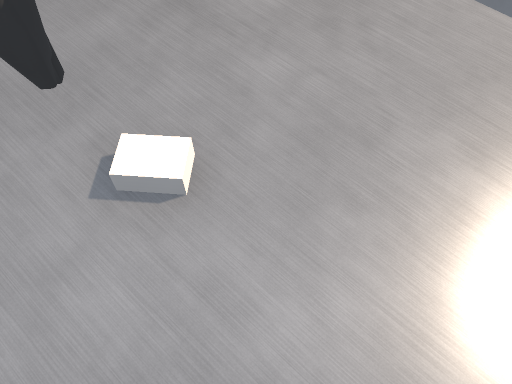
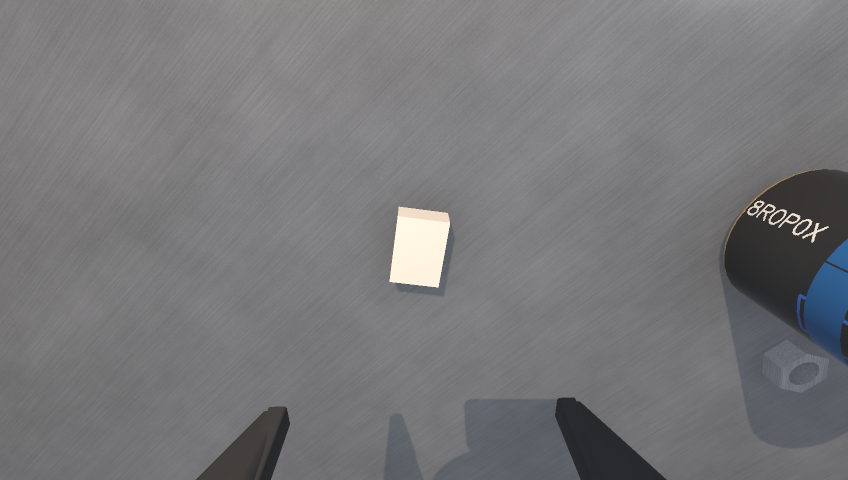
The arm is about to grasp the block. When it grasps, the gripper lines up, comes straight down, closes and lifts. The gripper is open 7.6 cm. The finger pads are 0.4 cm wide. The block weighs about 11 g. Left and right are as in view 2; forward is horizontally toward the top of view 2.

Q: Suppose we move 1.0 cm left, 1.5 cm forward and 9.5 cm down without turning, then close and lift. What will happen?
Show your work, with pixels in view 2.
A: Open fingertips: [319, 237] and [475, 233]
Their height above the table: 1.0 cm
Way in: clear.
The fingers overlap it by 0.4 cm from their tips.
Width at the pads: 2.4 cm
Once gripped, the pads press on it head-on.
Weight: about 11 g
Center of mass: [418, 247], 0.8 cm horizontally from the middle of where it's gripped
The pads can hold that.
Answer: It's held firmly, and lifts cleanly.
